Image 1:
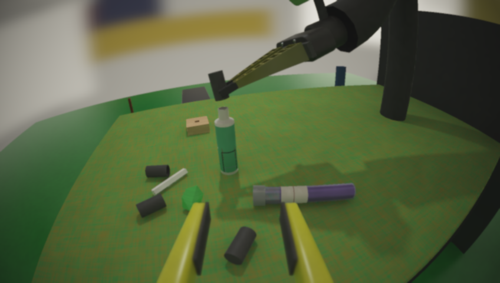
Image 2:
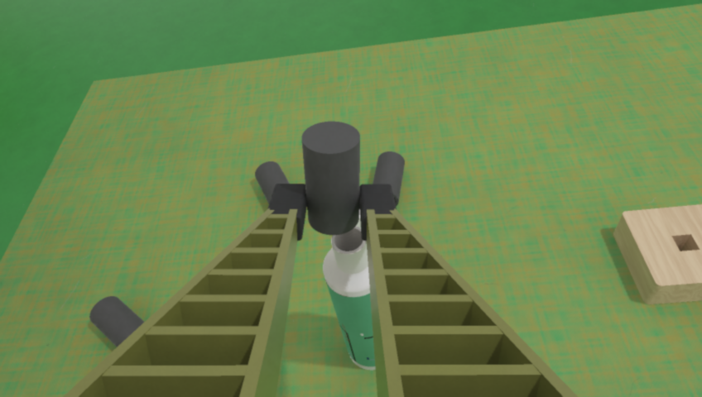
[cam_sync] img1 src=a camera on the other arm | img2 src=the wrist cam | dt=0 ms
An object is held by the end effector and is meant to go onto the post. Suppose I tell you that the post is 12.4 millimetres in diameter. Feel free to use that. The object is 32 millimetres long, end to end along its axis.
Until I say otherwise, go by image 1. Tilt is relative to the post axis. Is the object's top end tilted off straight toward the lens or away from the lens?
Away from the lens, 6 degrees.
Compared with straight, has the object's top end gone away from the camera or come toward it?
Away
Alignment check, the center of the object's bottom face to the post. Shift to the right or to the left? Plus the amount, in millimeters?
left, 0.3 mm
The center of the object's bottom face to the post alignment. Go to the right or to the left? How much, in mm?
left, 0.3 mm
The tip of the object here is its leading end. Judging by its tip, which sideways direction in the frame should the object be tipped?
Left
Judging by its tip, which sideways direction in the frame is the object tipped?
Right
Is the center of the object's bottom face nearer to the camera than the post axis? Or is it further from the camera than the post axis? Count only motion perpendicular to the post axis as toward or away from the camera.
nearer
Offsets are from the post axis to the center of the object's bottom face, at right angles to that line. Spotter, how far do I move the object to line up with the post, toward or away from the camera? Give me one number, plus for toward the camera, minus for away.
-3.4 mm
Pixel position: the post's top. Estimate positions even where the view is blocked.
(223, 108)
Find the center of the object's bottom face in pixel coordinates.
(222, 98)
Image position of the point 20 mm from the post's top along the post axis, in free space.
(221, 91)
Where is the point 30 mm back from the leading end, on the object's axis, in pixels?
(215, 73)
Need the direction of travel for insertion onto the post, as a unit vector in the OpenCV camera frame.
[0.05, 0.88, 0.47]
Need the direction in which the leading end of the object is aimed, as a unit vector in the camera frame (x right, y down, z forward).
[0.23, 0.89, 0.39]
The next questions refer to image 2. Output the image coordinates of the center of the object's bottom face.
(333, 217)
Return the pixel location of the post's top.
(348, 239)
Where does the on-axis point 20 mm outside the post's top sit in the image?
(340, 202)
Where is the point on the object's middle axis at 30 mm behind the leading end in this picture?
(331, 141)
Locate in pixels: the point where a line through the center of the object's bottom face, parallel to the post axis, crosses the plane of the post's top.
(339, 239)
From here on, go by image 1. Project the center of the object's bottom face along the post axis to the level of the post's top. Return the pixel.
(223, 109)
